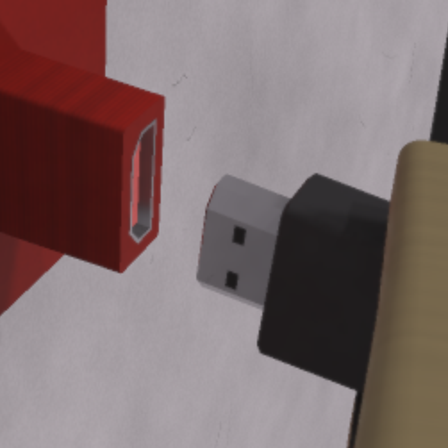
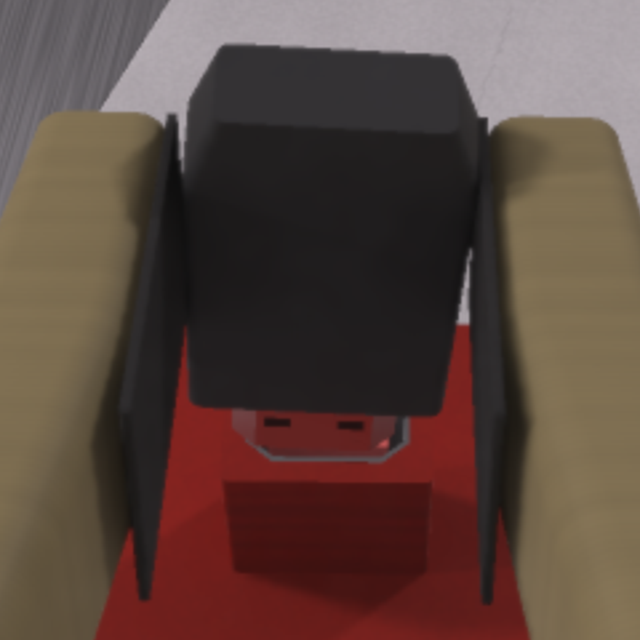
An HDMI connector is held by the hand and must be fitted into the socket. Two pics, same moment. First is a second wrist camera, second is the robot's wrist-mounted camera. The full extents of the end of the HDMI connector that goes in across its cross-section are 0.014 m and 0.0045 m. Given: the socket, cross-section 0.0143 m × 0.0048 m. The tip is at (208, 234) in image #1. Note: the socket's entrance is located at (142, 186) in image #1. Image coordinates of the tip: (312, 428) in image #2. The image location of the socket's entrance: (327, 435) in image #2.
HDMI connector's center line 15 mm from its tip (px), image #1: (332, 282)
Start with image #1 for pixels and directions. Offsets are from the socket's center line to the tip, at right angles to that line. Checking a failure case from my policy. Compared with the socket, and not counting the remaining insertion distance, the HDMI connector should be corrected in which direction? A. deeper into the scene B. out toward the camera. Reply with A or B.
A
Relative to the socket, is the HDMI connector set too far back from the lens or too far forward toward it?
Too far forward toward the lens, 5.6 mm.
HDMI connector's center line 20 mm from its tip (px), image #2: (322, 292)
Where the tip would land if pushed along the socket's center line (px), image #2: (315, 492)
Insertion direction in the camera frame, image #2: [-0.01, 0.56, 0.83]
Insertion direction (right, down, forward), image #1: [-0.94, -0.32, 0.08]
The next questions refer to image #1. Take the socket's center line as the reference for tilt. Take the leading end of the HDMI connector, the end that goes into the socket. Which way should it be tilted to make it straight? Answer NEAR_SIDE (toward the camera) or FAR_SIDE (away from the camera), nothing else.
FAR_SIDE
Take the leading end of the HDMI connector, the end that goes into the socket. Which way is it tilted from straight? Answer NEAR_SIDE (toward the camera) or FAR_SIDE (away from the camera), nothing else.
NEAR_SIDE
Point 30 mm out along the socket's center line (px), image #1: (382, 266)
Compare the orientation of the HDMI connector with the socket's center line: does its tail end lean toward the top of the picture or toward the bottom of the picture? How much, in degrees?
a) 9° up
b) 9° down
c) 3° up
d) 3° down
d
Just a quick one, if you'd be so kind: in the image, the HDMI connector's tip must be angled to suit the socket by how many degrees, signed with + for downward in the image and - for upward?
+3°
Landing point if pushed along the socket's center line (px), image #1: (116, 203)
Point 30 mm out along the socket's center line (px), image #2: (321, 239)
